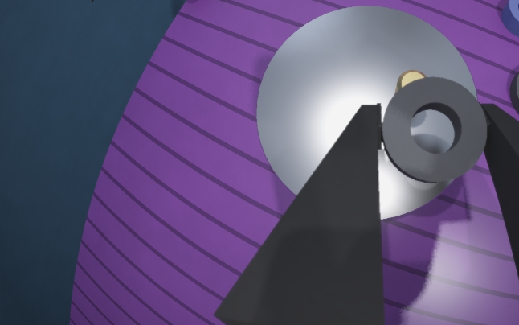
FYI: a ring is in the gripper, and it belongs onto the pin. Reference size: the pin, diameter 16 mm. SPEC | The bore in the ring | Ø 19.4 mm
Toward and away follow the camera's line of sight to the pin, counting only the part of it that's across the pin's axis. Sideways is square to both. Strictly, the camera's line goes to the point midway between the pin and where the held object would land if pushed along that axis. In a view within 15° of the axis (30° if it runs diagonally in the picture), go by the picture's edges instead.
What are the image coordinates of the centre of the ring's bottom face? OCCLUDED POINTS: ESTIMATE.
(431, 133)
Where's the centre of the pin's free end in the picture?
(413, 83)
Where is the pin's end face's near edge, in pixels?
(407, 93)
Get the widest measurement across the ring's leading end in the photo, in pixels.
98
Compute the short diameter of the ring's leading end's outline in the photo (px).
94
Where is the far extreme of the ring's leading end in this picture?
(452, 92)
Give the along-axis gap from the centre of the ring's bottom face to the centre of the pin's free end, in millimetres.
17
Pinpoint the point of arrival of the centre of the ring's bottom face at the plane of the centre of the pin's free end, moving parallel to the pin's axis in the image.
(424, 140)
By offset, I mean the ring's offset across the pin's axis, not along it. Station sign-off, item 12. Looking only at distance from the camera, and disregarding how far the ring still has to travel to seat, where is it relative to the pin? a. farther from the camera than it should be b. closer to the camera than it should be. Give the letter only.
b
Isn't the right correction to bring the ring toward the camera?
No
